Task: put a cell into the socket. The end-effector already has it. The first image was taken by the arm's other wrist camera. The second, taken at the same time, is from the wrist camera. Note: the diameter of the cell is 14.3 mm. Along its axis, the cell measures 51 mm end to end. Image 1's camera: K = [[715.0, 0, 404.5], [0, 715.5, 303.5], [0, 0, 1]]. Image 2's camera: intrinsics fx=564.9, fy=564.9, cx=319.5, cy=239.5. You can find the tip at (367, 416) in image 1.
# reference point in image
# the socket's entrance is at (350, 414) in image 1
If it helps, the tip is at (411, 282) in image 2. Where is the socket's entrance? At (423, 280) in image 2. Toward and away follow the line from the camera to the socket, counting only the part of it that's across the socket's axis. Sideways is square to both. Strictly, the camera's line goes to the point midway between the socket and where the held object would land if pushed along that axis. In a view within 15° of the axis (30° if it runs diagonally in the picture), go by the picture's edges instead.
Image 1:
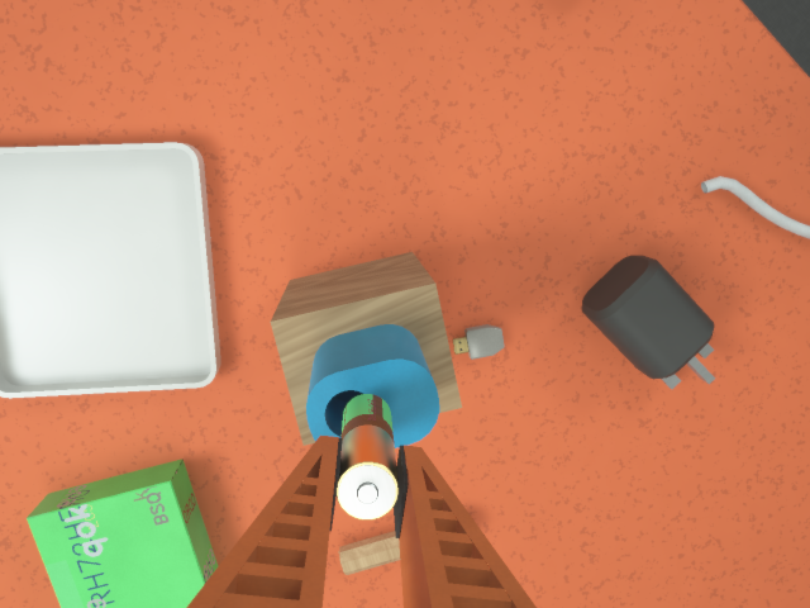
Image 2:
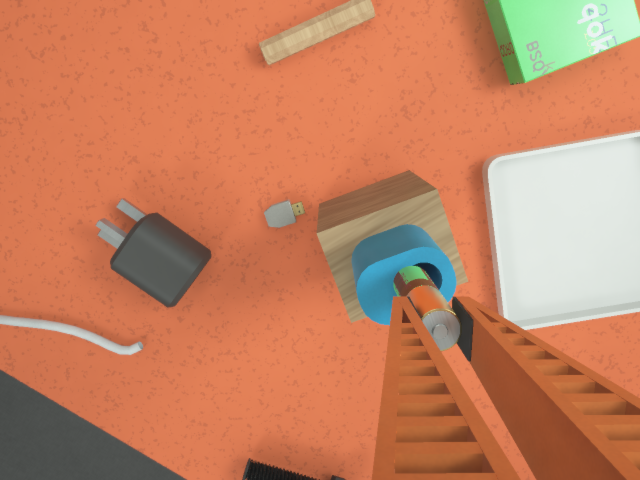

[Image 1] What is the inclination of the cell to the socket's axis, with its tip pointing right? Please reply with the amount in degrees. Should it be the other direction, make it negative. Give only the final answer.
2

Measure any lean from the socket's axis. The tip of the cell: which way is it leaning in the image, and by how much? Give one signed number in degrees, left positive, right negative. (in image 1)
-2°

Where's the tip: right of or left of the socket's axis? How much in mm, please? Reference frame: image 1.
5.0 mm right

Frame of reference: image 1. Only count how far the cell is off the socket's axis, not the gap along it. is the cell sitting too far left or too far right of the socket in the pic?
too far right

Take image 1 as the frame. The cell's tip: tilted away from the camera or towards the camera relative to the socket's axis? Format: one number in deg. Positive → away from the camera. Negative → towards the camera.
0

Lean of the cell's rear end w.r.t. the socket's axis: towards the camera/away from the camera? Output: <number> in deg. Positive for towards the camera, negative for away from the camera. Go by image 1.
0
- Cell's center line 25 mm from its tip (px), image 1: (367, 449)
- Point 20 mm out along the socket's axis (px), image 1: (350, 440)
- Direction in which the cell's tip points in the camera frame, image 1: [-0.05, -0.19, 0.98]
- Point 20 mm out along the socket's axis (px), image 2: (432, 296)
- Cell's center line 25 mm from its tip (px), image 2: (423, 303)
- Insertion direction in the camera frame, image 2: [0.01, -0.22, 0.98]
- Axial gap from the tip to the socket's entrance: 1.4 mm
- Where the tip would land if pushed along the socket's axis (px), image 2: (410, 281)
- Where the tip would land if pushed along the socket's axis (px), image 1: (367, 414)
